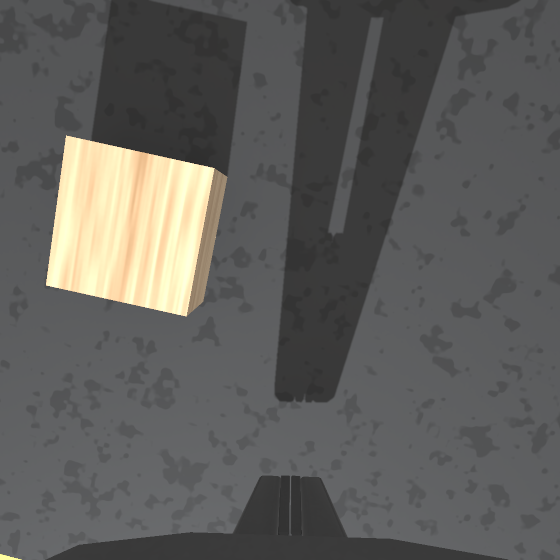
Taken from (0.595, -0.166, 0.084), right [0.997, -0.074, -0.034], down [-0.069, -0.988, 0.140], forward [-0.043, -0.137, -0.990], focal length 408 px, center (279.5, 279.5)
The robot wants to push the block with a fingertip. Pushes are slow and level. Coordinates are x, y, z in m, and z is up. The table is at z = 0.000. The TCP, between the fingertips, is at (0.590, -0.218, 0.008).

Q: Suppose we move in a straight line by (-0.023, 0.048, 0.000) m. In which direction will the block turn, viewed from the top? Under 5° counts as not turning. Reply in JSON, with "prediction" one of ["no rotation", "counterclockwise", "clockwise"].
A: {"prediction": "no rotation"}
